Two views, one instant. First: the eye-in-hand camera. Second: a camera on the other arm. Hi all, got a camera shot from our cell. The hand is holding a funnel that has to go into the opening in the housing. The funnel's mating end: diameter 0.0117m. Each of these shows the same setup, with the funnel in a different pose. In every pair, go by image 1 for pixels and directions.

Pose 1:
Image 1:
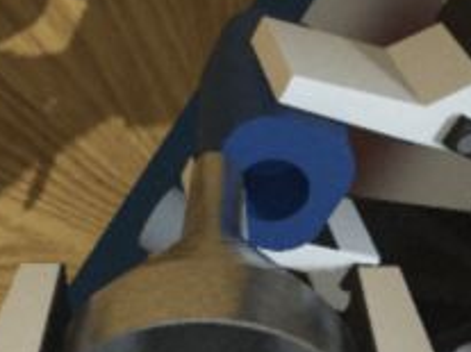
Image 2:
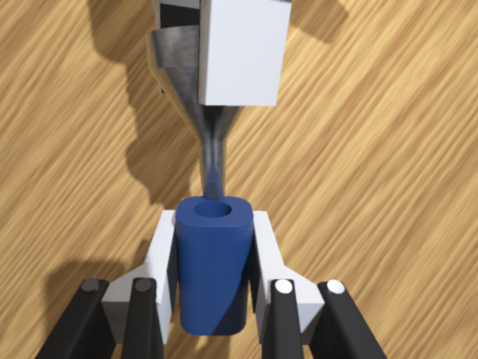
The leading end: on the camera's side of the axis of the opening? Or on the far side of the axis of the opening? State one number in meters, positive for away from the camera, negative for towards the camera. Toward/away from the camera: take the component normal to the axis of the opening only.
-0.0056
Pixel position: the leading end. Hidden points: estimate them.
(217, 172)
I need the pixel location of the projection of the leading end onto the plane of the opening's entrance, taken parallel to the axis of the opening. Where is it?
(217, 169)

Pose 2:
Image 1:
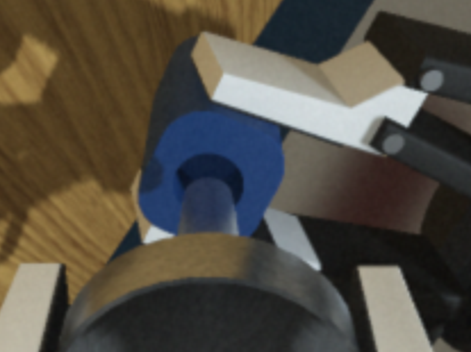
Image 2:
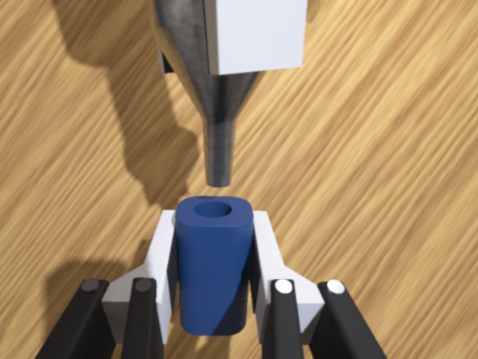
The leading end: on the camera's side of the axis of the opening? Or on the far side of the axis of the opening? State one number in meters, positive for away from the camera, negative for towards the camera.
-0.0021
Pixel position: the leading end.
(208, 199)
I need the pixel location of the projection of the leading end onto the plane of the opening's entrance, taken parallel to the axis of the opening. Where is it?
(208, 176)

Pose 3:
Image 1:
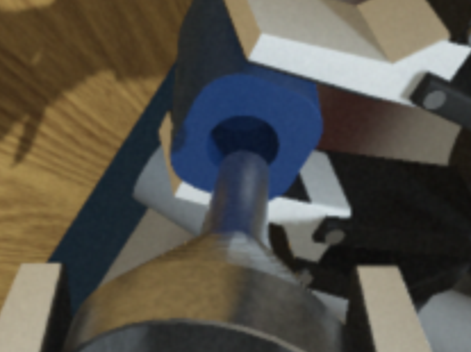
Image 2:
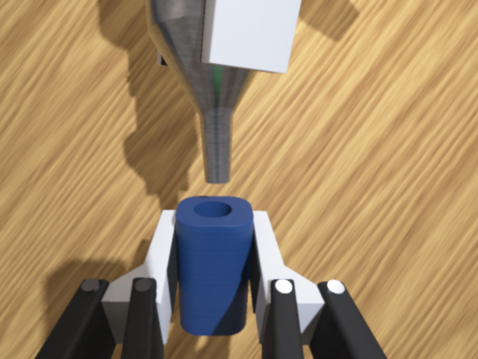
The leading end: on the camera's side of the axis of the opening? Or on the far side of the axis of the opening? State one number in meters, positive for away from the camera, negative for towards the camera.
-0.0018
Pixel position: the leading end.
(244, 172)
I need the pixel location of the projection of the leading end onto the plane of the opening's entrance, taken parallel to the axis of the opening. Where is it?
(242, 138)

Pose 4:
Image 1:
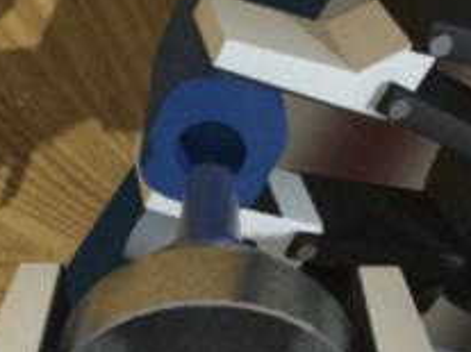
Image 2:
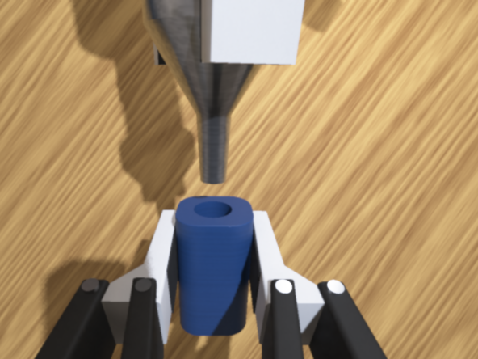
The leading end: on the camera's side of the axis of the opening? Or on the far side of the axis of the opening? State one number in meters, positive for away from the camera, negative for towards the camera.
0.0000
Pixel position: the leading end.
(210, 184)
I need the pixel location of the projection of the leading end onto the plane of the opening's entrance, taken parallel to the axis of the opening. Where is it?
(210, 152)

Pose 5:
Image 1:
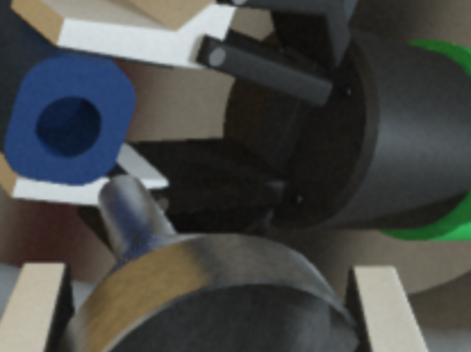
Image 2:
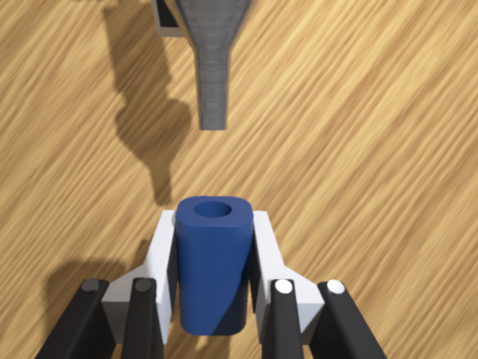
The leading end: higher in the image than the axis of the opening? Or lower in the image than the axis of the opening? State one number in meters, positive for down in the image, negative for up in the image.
+0.0010
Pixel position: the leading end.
(122, 197)
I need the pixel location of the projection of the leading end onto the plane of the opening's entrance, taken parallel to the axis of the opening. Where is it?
(77, 130)

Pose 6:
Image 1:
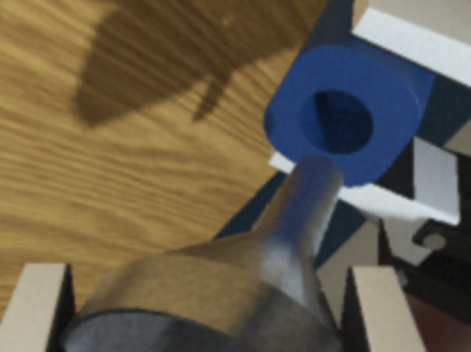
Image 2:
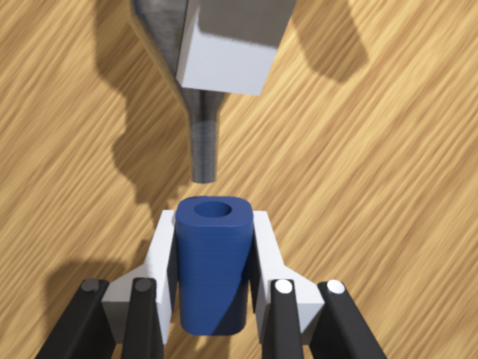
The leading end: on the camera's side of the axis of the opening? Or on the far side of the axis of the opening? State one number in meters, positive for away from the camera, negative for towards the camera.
+0.0036
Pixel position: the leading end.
(318, 176)
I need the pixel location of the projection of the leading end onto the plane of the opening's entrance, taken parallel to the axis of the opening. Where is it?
(334, 139)
